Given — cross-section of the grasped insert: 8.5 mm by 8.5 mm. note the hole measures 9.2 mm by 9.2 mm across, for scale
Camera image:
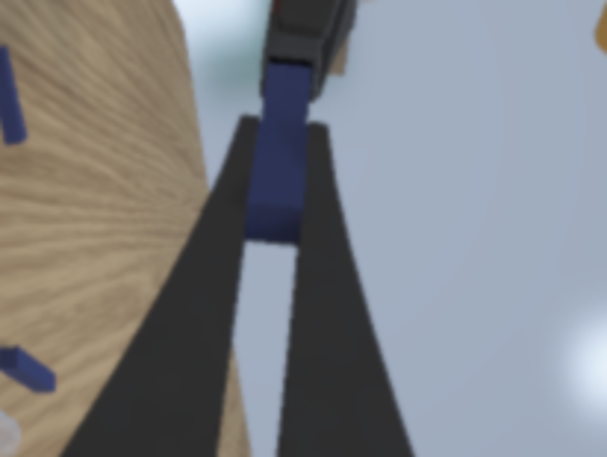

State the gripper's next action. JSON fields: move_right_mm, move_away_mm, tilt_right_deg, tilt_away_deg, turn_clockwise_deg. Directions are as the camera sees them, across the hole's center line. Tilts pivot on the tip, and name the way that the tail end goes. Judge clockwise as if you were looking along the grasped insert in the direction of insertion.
{"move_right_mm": 0.2, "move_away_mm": -0.1, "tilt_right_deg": 0, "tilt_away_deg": 0, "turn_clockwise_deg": 0}

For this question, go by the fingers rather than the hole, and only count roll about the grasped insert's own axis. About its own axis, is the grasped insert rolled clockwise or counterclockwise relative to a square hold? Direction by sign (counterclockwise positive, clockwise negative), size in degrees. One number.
0.0
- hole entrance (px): (289, 77)
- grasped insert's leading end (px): (287, 84)
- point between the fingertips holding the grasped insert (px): (282, 132)
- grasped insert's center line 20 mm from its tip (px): (281, 144)
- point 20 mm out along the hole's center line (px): (283, 136)
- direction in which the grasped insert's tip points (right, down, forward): [0.11, -0.57, 0.81]
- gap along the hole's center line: 2.2 mm
